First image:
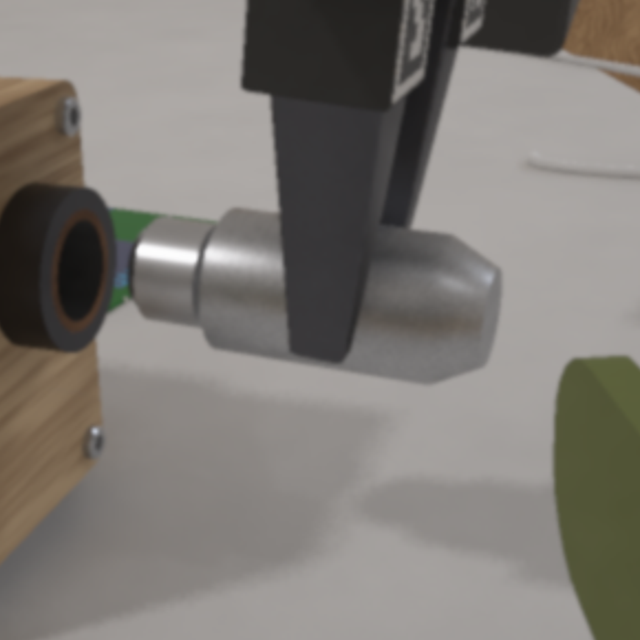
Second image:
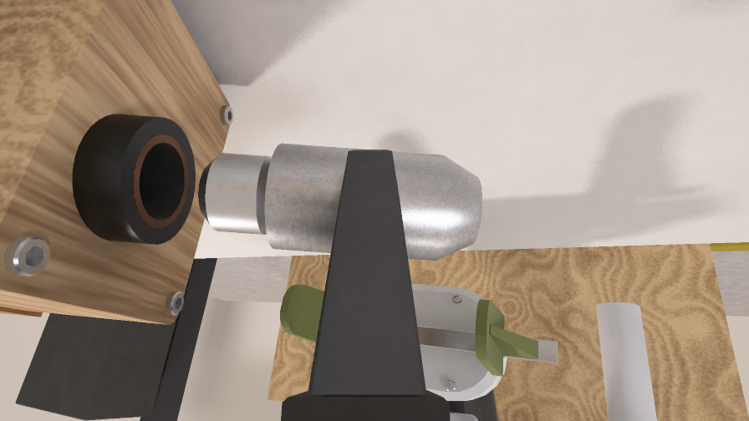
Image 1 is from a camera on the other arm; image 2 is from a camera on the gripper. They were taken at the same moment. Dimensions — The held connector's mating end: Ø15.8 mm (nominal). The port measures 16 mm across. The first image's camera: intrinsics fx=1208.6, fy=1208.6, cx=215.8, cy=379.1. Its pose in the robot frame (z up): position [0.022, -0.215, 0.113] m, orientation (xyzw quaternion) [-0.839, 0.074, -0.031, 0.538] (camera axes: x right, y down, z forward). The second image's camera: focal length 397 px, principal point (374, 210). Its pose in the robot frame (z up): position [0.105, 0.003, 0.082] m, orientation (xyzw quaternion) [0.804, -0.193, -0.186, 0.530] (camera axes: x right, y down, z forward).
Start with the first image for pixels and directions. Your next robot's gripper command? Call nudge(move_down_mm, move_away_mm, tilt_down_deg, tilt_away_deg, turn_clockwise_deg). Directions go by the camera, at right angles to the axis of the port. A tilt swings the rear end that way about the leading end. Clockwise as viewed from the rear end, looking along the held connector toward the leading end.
nudge(1.7, 0.0, -2, 1, 0)
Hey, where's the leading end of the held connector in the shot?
(143, 266)
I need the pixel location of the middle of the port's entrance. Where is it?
(80, 270)
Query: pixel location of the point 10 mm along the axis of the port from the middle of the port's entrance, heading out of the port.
(139, 277)
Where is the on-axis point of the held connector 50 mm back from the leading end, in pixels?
(469, 314)
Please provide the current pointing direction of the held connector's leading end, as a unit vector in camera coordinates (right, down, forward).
[-0.92, -0.17, 0.35]
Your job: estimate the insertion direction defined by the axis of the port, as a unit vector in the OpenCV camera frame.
[-0.93, -0.13, 0.34]
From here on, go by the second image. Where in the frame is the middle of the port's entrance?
(163, 181)
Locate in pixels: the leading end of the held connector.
(210, 191)
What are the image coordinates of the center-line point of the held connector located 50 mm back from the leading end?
(458, 209)
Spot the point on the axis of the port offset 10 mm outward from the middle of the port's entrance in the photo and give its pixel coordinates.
(211, 185)
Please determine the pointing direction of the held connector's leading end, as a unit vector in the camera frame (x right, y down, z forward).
[-1.00, -0.07, 0.00]
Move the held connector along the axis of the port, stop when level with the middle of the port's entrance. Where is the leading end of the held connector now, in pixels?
(160, 187)
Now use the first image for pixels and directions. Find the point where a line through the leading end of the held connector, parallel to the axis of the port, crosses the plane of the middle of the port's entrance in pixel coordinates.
(81, 260)
